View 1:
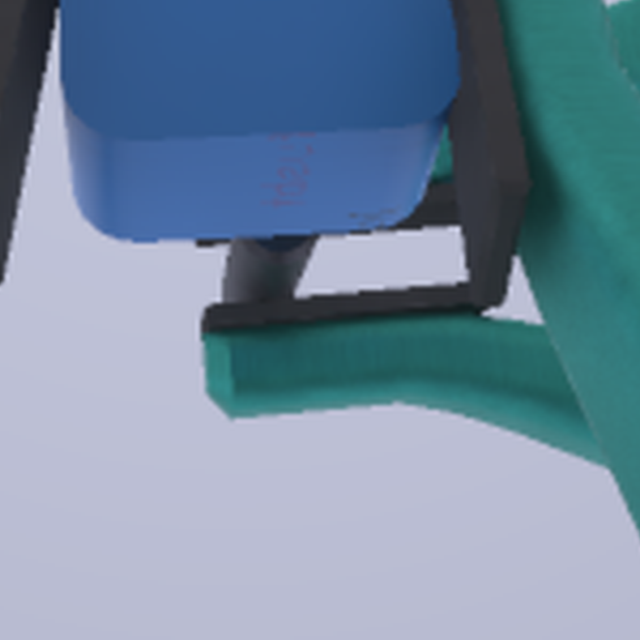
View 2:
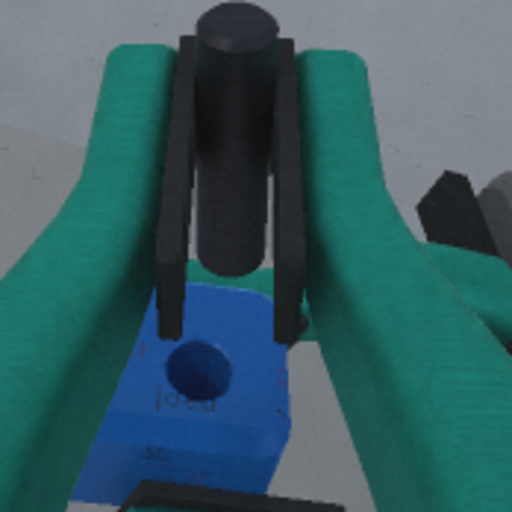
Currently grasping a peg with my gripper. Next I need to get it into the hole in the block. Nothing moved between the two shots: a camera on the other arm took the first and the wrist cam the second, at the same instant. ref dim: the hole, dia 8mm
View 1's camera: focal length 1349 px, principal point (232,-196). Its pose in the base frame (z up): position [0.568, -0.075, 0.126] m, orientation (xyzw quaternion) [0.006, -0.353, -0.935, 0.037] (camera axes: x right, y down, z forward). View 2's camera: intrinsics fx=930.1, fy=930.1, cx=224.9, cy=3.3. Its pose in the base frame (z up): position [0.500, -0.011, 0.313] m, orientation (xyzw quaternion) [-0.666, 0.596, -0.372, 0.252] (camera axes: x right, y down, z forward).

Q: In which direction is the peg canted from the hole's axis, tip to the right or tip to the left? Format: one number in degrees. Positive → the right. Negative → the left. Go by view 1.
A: 2

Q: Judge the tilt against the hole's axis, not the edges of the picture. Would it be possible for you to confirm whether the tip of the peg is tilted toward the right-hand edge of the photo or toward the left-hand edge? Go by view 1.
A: It is tilted toward the right-hand edge.

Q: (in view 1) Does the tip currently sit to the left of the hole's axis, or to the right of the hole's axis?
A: Right

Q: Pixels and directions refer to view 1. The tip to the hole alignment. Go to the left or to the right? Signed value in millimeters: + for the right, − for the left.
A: -1.3

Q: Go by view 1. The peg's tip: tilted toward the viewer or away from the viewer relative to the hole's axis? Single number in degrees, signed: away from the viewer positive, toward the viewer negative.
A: -10

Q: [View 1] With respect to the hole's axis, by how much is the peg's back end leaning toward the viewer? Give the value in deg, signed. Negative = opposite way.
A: -10

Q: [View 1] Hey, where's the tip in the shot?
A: (279,217)

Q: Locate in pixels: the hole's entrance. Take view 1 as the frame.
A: (280,91)

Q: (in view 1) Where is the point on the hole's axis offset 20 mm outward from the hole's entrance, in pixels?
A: (264,213)

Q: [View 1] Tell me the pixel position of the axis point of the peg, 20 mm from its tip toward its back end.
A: (262,271)

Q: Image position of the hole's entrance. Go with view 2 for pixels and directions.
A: (199,368)

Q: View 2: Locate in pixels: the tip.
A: (230,254)

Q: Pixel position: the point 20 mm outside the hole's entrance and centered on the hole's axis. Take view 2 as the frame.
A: (232,259)

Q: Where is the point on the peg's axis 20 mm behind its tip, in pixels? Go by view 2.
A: (234,110)

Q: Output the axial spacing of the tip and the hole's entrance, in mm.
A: 22.3

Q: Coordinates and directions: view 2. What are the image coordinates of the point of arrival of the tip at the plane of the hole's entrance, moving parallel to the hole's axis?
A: (194,379)

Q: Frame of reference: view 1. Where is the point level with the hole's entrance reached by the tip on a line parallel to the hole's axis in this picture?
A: (300,82)
